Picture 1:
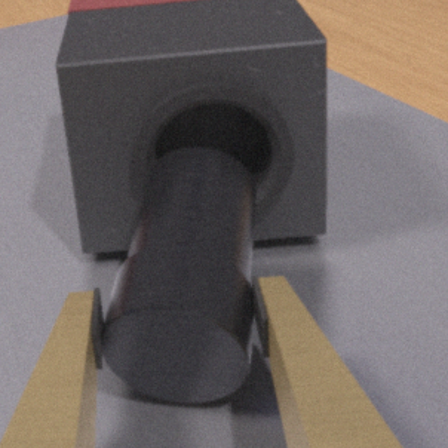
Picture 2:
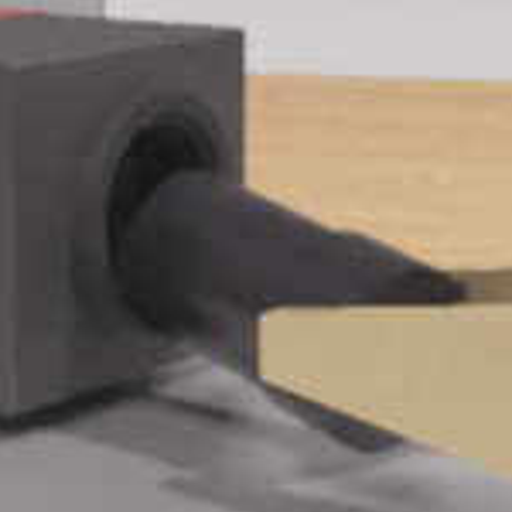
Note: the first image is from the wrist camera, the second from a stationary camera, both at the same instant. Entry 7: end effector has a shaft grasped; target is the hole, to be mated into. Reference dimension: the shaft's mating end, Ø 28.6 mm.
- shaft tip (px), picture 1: [201, 189]
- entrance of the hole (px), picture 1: [213, 161]
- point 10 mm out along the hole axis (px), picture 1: [217, 179]
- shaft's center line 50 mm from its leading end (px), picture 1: [174, 350]
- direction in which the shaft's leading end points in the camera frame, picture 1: [0.19, -0.58, 0.79]
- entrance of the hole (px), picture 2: [166, 212]
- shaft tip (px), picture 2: [181, 248]
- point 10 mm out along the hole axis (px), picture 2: [214, 218]
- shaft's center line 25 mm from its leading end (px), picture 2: [281, 299]
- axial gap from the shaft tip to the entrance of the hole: 6 mm
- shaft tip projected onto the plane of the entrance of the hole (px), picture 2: [153, 244]
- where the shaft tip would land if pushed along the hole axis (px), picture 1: [199, 179]
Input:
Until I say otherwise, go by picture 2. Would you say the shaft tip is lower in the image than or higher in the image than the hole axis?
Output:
lower
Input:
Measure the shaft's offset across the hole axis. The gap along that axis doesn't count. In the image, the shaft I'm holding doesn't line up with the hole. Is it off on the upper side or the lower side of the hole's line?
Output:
lower
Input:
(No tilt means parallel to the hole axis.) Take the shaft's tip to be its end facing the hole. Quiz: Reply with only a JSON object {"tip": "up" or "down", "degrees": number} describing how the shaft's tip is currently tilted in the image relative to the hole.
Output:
{"tip": "up", "degrees": 14.2}
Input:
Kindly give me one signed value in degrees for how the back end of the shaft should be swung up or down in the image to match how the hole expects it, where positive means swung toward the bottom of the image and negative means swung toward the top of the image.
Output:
-14.2°
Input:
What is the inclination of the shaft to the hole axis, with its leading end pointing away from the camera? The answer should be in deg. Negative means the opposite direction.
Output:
9.2
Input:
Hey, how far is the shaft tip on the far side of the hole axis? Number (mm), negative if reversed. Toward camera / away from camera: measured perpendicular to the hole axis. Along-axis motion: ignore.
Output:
-3
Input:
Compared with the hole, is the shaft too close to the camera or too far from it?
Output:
Too close
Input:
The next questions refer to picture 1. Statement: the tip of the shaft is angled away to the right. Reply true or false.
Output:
true
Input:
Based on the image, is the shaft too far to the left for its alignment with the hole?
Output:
Yes
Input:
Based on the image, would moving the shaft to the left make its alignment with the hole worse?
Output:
Yes
